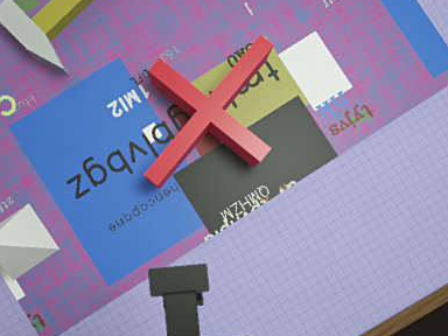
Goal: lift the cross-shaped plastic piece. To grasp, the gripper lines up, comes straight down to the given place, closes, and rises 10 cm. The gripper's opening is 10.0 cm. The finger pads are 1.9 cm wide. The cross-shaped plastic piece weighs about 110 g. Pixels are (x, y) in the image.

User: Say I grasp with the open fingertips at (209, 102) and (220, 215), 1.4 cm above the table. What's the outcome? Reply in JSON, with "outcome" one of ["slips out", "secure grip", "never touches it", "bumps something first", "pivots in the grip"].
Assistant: {"outcome": "bumps something first"}
